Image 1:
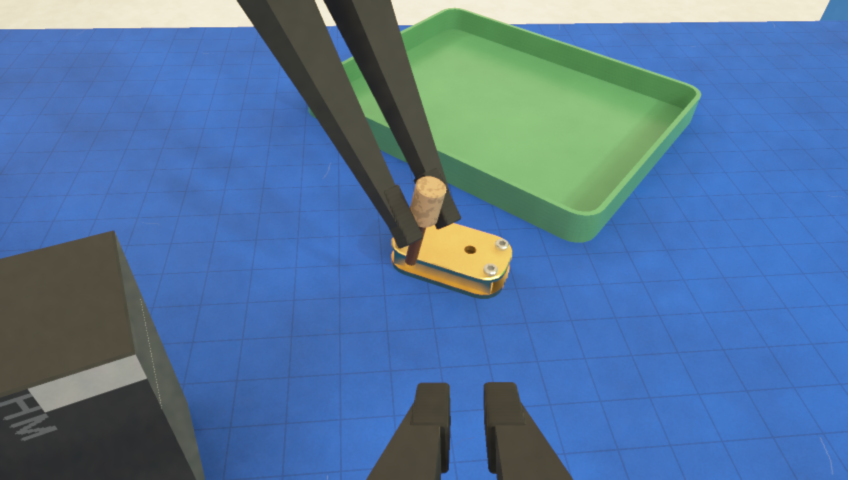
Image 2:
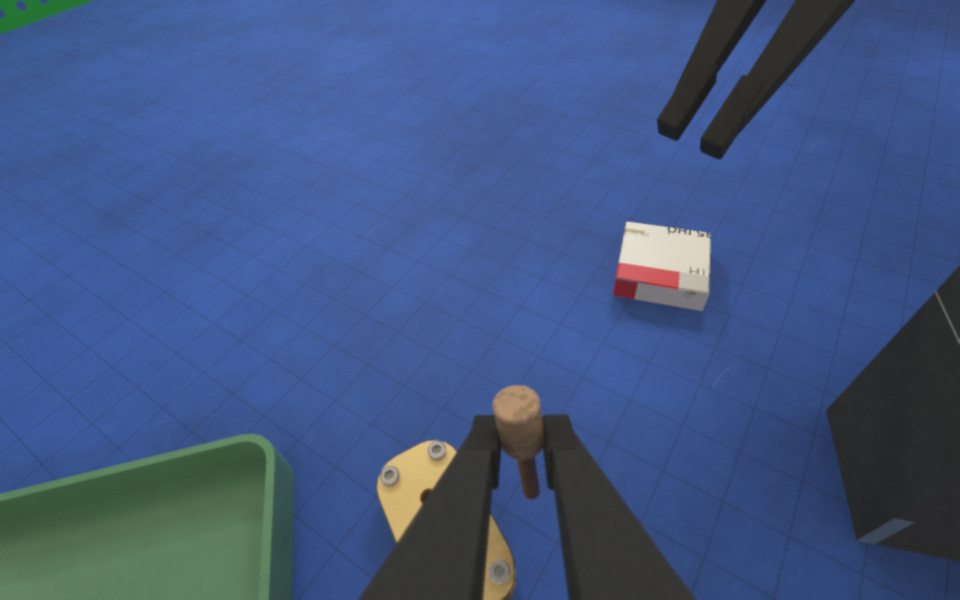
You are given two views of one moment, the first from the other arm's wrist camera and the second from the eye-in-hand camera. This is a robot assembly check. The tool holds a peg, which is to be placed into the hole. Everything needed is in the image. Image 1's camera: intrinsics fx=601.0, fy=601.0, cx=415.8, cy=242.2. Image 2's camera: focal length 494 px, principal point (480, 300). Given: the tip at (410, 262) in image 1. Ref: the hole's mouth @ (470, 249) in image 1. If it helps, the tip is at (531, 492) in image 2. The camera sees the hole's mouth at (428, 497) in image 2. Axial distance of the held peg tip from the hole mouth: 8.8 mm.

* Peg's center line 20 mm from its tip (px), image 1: (420, 225)
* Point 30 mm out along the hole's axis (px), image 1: (477, 192)
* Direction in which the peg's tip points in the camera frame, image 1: [-0.18, 0.67, 0.72]
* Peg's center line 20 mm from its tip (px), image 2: (524, 451)
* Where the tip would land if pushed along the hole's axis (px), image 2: (531, 503)
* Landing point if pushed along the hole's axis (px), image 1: (409, 278)
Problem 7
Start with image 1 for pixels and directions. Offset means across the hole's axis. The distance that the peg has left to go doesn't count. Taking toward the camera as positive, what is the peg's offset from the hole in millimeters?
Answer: 18.6 mm
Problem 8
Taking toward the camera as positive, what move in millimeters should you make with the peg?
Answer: -18.6 mm
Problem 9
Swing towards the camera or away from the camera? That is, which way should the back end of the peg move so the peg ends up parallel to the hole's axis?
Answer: Away
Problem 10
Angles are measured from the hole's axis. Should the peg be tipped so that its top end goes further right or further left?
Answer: left
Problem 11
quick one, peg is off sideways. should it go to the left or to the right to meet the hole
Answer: to the right
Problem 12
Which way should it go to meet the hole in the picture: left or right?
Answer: Right
